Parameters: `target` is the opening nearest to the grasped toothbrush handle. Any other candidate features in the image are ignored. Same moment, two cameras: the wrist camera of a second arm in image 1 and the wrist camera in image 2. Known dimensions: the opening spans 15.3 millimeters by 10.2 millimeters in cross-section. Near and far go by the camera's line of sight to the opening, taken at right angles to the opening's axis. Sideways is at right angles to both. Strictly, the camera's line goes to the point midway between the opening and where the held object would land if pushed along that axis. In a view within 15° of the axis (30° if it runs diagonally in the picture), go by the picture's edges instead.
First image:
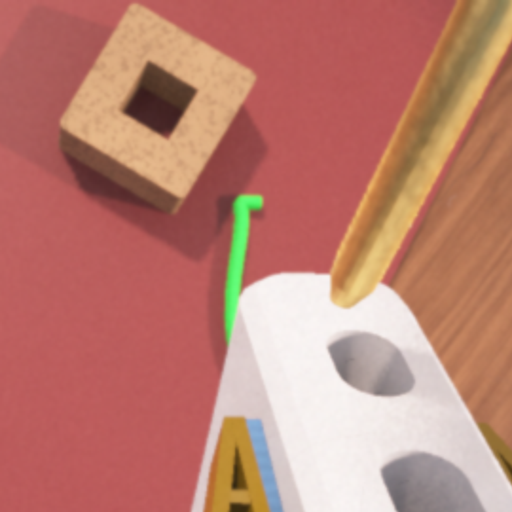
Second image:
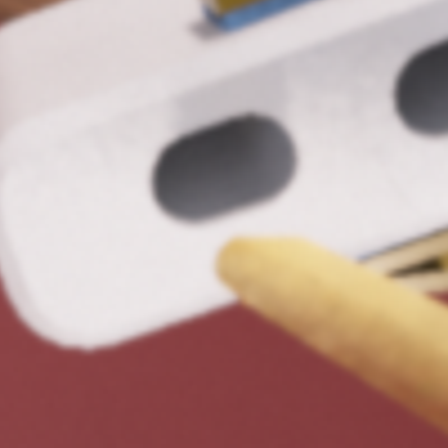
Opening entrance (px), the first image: (369, 361)
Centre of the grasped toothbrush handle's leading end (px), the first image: (344, 292)
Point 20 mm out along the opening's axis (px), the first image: (418, 225)
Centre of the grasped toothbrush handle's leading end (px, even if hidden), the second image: (255, 257)
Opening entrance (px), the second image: (223, 171)
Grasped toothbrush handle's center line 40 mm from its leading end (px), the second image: (405, 342)
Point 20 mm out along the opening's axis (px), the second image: (252, 226)
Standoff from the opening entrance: 10 mm
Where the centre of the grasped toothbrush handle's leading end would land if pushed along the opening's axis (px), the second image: (240, 227)
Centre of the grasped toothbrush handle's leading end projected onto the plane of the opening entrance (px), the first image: (323, 359)
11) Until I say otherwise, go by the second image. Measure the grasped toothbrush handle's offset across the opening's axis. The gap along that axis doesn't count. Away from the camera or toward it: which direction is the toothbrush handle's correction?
Toward the camera.
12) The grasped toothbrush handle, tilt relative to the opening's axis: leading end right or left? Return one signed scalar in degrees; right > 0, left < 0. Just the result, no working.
-11
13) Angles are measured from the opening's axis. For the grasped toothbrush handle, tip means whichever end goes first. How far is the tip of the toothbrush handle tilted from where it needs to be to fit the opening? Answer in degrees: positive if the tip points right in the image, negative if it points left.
-11°
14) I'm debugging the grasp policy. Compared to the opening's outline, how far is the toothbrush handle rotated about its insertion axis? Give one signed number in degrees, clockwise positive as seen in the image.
23°
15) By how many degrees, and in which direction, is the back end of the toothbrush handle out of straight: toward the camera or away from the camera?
2°, toward the camera
